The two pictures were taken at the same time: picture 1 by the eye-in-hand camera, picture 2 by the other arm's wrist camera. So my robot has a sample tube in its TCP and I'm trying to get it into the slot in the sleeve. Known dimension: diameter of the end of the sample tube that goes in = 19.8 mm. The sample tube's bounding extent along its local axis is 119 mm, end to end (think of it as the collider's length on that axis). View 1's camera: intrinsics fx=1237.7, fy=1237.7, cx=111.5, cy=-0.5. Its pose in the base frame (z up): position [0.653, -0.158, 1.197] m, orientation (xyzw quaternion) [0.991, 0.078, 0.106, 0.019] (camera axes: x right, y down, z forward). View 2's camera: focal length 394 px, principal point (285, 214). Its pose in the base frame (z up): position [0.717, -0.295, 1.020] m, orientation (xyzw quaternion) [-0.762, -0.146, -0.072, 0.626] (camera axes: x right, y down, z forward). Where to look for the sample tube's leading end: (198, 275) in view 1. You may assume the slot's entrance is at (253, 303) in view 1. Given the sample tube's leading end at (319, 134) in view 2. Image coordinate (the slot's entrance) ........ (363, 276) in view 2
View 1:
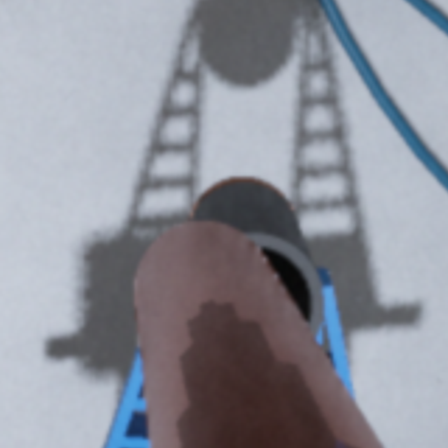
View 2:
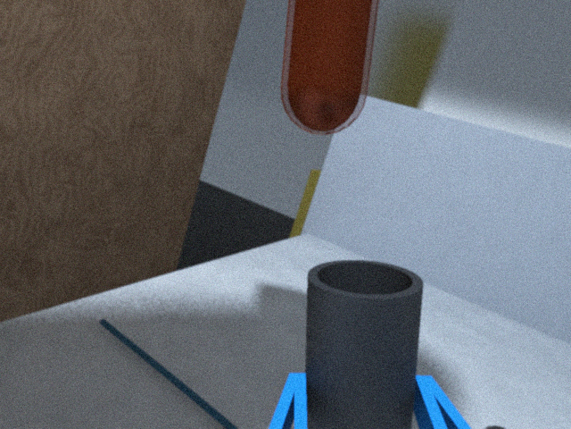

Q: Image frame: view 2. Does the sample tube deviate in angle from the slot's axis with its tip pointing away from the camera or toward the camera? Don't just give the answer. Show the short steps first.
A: If it were straight, the sample tube would be seen about 91° from end-on
It's seen about 92° from end-on
Its rear end leans 92 - 91 = 1° away from the camera, so its tip points toward the camera
=> Toward
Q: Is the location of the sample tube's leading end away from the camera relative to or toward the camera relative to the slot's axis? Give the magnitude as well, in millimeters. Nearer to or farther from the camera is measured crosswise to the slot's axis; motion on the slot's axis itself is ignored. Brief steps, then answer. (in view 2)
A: View 2: tip at (319, 134), slot at (363, 276)
View 1: tip at (198, 275), slot at (253, 303)
Let g be the gap along the axis, d the offset away from view 2's camera, and s the offset to the right in view 2
s ≈ -11.2 mm
In view 2 it looks 31.9 mm out along the axis: 0.94 g + 0.33 d + 0.02 s = 31.9
In view 1 it looks -5.0 mm out along the axis: 0.26 g - 0.92 d + 0.29 s = -5.0
Solving: g = 30.5 mm, d = 10.5 mm
=> 10.5 mm away
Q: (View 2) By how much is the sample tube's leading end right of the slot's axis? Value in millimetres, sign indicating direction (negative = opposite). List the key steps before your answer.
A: Tip at (319, 134), slot at (363, 276)
Gap along the axis ≈ 30.5 mm
Pushed straight in, it lands at (315, 260)
Its miss has a component of 48.7 px left
Scale that way ≈ 4.34 px/mm
Offset = 48.7 / 4.34 = 11.2 mm
=> -11.2
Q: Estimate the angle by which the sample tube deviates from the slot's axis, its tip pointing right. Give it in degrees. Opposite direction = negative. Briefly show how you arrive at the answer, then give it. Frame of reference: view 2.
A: Tip at (319, 134)
20 mm back along its center line: (328, 43)
If it were straight, that would be at (321, 42)
The difference has a component of 7.2 px right
At about 4.47 px/mm, that's 7.2 / 4.47 = 1.6 mm
Its rear end leans asin(1.6 / 20) = 5° that way, so its tip points left
=> -5
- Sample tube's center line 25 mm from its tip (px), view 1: (213, 318)
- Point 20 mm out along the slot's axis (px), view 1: (258, 337)
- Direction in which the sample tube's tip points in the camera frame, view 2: [-0.10, 0.98, 0.16]
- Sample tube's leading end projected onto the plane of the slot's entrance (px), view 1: (199, 233)
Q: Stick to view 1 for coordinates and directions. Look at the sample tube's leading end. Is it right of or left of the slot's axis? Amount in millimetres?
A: 9.3 mm left
